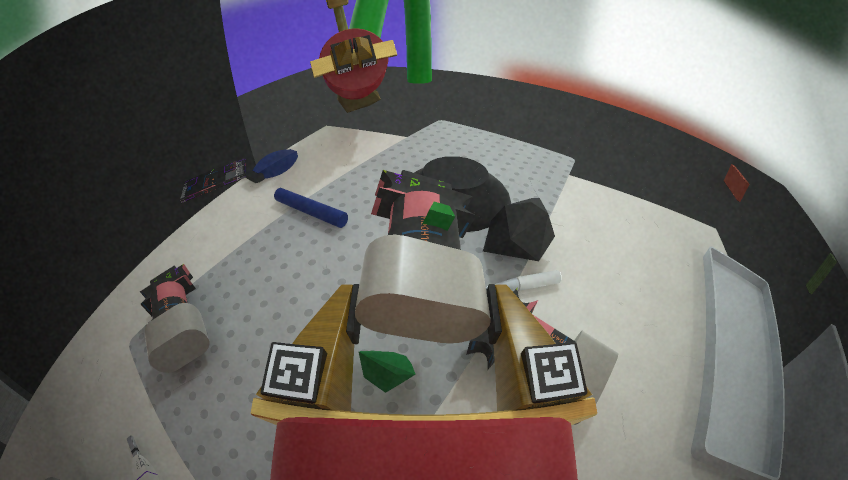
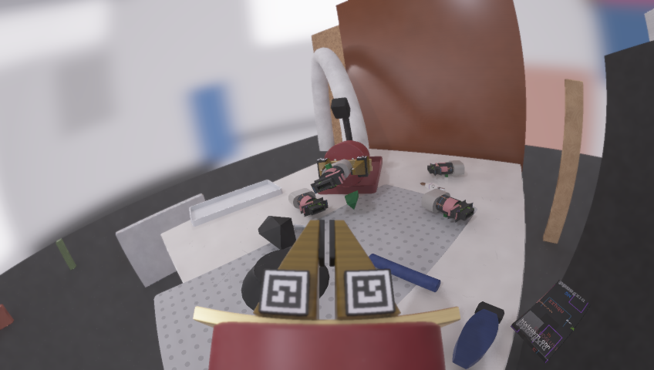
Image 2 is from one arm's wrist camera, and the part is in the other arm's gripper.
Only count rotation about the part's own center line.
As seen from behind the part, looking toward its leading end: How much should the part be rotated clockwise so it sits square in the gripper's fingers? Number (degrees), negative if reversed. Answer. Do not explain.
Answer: -20
